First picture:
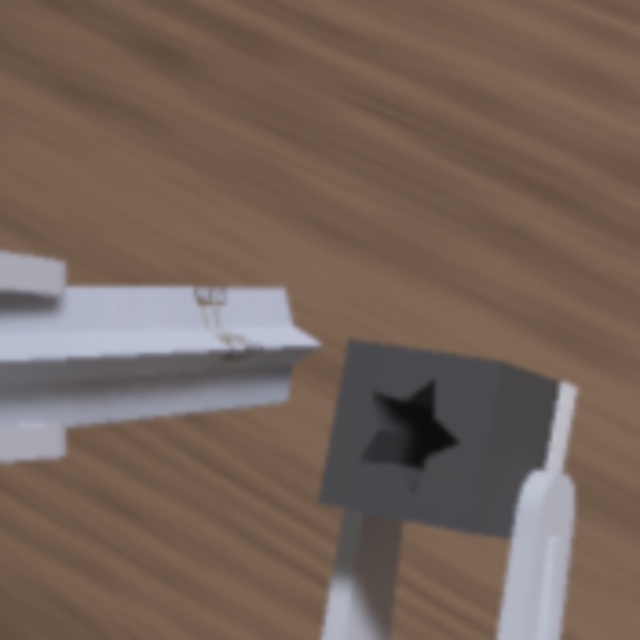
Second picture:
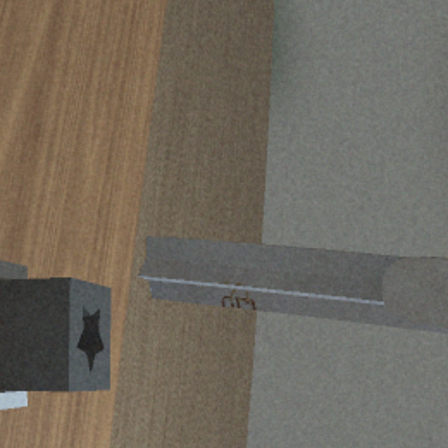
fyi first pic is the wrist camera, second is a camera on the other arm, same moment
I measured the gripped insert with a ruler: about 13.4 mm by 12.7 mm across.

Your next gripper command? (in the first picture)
Swing the gripped insert's rear end 8° up in the image and 8° farther from the camera, pivoting on its leading end. Turn it 9° clockwise, as seen from its rear end. Move the gripped insert 6 mm down in the image and 16 mm closer to the camera. Then push it straight in.
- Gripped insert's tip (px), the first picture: (270, 345)
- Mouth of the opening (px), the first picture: (407, 433)
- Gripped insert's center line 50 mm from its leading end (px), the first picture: (39, 356)
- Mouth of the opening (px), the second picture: (91, 336)
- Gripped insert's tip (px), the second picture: (153, 264)
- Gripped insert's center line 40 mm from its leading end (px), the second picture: (343, 282)
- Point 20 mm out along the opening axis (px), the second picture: (188, 336)
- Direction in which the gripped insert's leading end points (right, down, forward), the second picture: [-0.87, -0.13, 0.47]
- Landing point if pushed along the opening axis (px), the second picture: (105, 265)
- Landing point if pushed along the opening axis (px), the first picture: (315, 358)
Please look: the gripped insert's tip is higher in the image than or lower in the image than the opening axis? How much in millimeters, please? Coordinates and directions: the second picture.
Higher, 14 mm
